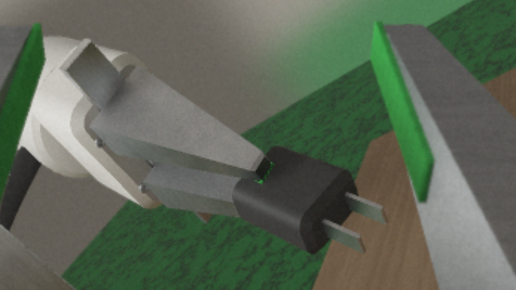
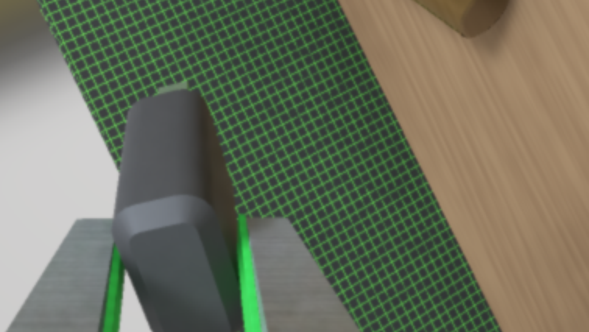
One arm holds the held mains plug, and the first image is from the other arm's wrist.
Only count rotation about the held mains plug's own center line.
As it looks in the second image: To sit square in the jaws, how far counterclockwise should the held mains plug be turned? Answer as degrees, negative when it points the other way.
-16
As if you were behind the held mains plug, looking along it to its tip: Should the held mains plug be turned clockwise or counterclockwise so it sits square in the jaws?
clockwise
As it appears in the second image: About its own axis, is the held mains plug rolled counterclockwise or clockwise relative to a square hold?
counterclockwise
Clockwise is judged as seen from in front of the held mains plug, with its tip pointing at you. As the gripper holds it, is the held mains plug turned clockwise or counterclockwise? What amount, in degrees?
clockwise, 16°
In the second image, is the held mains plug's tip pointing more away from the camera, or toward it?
away
